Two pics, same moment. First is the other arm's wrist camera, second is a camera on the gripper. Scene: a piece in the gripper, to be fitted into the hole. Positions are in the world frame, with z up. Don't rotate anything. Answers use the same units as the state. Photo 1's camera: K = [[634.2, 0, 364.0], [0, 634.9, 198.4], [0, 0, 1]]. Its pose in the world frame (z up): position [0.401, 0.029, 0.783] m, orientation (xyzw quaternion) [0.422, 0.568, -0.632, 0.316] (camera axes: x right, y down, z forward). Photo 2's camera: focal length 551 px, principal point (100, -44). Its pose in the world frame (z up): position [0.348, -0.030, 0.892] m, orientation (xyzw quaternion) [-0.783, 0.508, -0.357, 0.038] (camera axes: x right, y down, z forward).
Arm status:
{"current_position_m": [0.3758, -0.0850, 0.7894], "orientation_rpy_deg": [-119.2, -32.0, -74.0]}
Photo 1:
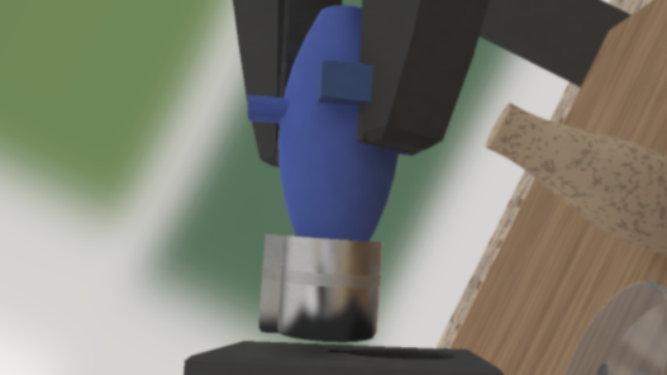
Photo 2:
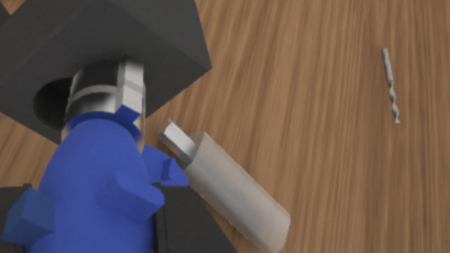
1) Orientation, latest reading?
[-119.2, -32.0, -74.0]
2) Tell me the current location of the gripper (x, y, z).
[0.3758, -0.0850, 0.7894]
